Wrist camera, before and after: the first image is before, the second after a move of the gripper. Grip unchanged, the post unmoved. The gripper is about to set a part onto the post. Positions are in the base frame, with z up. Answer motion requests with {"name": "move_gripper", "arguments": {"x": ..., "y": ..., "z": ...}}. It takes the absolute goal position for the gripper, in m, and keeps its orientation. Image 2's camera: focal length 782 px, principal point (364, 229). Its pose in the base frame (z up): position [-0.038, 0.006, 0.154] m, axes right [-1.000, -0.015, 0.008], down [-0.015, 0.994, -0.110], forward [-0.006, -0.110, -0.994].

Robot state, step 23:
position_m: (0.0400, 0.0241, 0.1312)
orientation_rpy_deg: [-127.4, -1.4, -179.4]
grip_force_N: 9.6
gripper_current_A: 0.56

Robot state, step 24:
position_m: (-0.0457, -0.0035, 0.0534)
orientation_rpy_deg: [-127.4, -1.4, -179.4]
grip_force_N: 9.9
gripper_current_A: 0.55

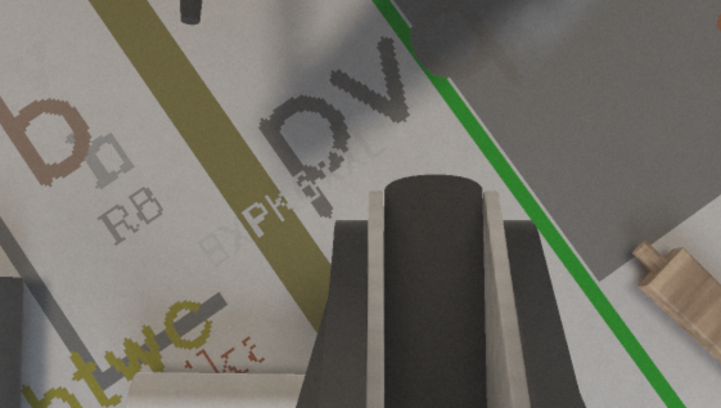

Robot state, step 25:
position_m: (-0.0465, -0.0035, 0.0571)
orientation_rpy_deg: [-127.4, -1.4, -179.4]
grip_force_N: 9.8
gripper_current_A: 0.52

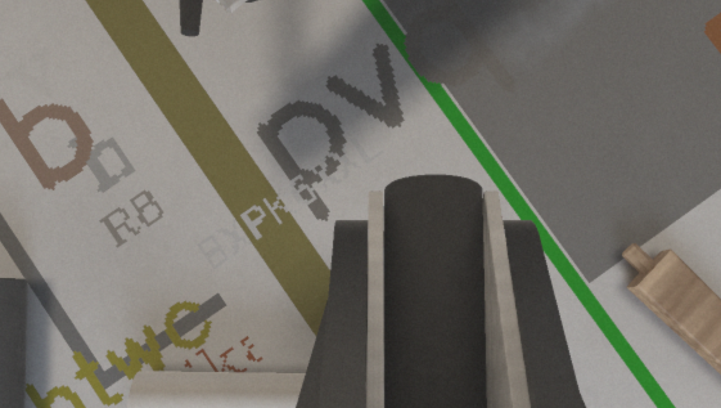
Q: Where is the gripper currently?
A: (-0.0465, -0.0035, 0.0571)

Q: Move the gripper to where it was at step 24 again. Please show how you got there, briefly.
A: Now at (-0.0465, -0.0035, 0.0571)
Move by (0.0008, 0.0000, -0.0037)
x: -0.0465 + 0.0008 = -0.0457
y: -0.0035 + 0.0000 = -0.0035
z: 0.0571 - 0.0037 = 0.0534
Final answer: {"name": "move_gripper", "arguments": {"x": -0.0457, "y": -0.0035, "z": 0.0534}}

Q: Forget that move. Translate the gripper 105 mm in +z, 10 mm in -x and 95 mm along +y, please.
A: {"name": "move_gripper", "arguments": {"x": -0.0565, "y": 0.0915, "z": 0.1621}}

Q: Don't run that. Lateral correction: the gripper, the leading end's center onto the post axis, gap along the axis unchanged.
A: {"name": "move_gripper", "arguments": {"x": -0.0172, "y": -0.0032, "z": 0.0586}}
